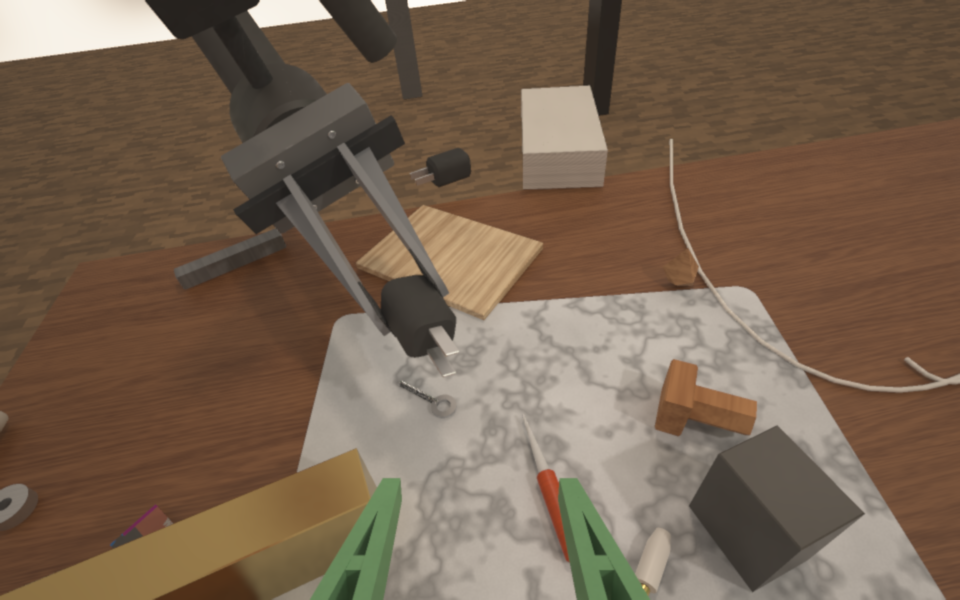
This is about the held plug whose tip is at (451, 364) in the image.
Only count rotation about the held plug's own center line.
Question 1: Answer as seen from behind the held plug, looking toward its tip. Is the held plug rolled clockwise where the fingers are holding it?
no

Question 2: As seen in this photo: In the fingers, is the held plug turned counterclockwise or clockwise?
clockwise

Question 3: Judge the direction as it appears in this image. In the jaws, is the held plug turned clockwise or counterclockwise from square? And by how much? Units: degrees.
clockwise, 29 degrees
